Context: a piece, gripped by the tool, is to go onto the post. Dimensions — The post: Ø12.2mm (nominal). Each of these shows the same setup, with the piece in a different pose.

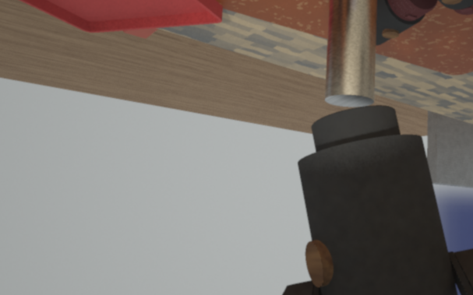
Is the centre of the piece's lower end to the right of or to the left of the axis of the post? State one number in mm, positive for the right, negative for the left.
1.1
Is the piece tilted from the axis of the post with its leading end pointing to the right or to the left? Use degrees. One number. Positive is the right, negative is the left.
-13
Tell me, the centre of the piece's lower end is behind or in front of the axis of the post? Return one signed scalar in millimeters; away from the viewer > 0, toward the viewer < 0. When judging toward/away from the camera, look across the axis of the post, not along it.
3.5
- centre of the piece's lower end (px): (353, 118)
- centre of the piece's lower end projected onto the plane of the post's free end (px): (353, 104)

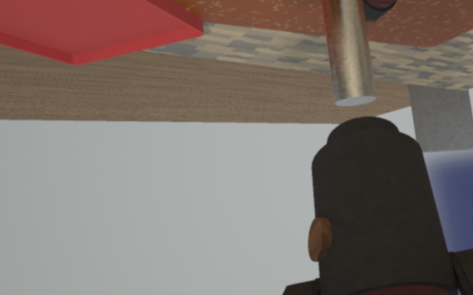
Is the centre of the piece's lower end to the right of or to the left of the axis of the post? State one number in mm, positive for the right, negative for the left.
0.6
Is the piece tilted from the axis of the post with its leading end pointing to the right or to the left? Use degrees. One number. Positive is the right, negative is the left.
-1
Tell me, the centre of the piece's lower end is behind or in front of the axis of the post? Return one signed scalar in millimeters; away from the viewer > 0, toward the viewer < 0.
2.6
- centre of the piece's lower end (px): (363, 139)
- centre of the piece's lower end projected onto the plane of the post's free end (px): (358, 102)

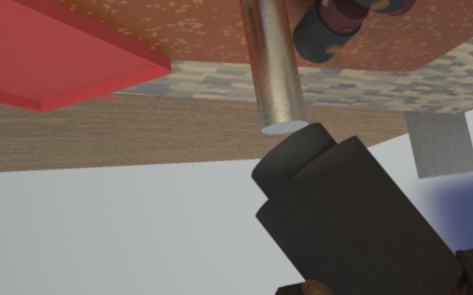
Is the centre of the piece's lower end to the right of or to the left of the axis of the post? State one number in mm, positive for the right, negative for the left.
-0.7
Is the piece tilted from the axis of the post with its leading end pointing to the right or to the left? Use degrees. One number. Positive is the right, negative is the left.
-28
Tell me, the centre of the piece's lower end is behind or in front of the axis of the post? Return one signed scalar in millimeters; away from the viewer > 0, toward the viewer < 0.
-3.9
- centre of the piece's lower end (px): (286, 150)
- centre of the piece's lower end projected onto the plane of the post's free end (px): (281, 124)

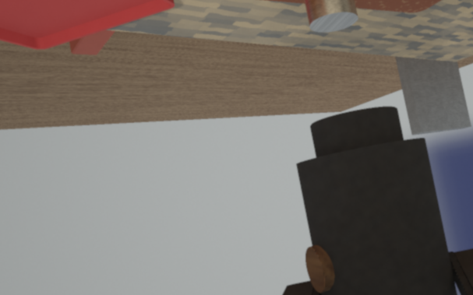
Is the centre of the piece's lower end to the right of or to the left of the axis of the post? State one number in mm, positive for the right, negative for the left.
0.0
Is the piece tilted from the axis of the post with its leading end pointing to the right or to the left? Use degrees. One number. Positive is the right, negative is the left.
0
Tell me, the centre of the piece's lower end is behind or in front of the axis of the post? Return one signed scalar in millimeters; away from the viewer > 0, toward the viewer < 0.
-0.1
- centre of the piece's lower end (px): (353, 117)
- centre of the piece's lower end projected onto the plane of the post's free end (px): (333, 22)

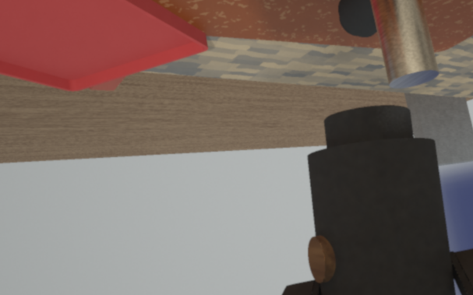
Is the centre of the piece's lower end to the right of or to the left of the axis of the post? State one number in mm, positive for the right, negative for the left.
-13.2
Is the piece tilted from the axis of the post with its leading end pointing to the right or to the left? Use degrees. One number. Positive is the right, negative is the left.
5
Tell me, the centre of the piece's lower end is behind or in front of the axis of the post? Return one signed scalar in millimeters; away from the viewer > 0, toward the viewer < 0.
3.7
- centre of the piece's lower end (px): (366, 115)
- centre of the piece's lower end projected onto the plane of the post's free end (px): (362, 95)
